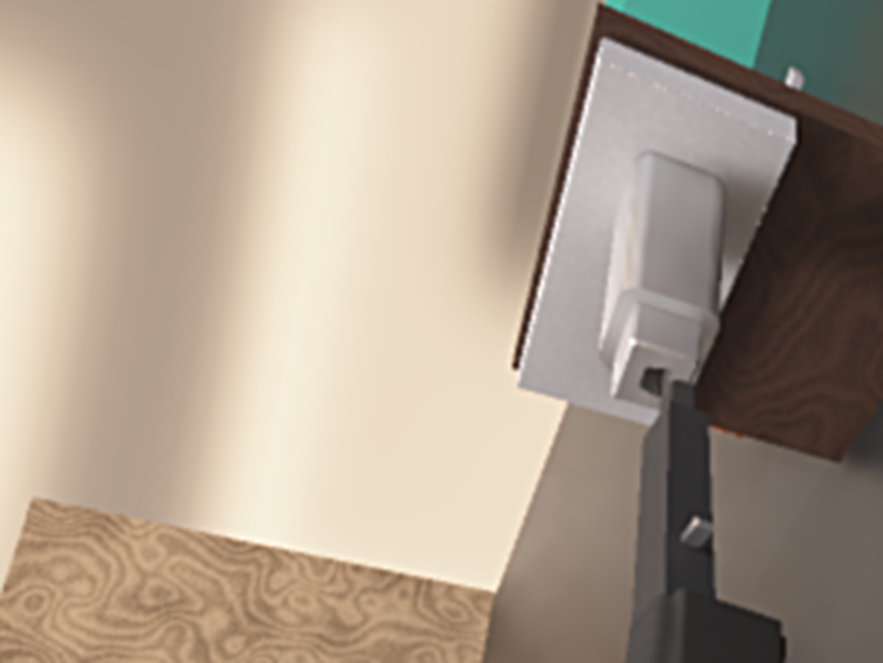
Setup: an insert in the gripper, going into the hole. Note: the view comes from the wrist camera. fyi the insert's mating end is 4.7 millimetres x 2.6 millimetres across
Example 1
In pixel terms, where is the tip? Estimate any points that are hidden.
(676, 389)
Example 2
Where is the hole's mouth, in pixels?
(654, 380)
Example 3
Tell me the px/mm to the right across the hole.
8.5
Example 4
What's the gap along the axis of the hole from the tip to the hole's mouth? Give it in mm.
6.7 mm
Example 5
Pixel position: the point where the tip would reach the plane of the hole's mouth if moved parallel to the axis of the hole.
(679, 347)
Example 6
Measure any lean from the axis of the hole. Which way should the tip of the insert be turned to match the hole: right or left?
Right
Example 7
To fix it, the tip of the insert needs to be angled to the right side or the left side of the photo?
It needs to be angled to the right side.
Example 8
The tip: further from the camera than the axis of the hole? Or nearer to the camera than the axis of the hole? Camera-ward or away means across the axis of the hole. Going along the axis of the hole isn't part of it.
Nearer
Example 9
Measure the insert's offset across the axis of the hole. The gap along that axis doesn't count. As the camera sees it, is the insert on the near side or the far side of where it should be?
the near side
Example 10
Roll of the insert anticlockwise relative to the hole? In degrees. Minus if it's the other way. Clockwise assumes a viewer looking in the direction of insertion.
-8.5
